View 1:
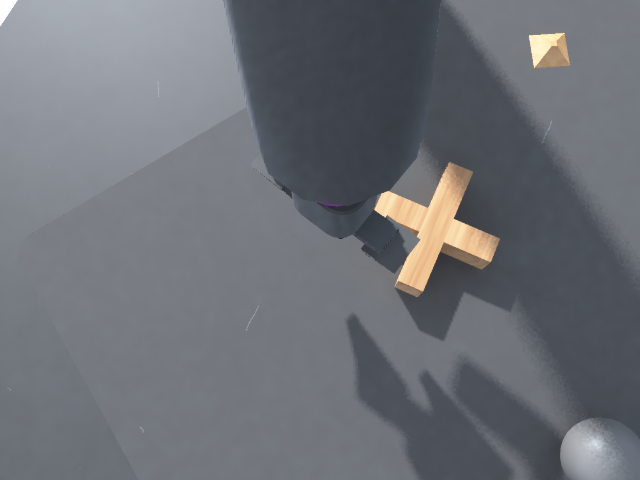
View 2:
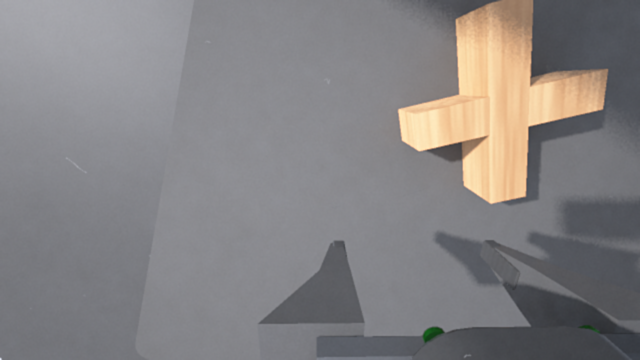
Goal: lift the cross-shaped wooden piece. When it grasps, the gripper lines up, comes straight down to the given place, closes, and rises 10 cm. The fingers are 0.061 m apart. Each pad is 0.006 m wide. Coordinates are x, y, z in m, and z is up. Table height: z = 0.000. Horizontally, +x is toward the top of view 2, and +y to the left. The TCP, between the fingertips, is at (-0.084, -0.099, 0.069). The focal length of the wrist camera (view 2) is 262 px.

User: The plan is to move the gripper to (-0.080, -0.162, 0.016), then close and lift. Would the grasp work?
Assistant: Yes.

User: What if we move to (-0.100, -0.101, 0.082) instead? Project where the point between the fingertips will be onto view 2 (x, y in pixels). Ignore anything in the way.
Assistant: (424, 298)

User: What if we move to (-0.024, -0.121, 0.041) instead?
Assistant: (454, 104)

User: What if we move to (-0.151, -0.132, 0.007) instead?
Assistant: (417, 275)

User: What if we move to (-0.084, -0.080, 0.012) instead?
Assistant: (352, 196)
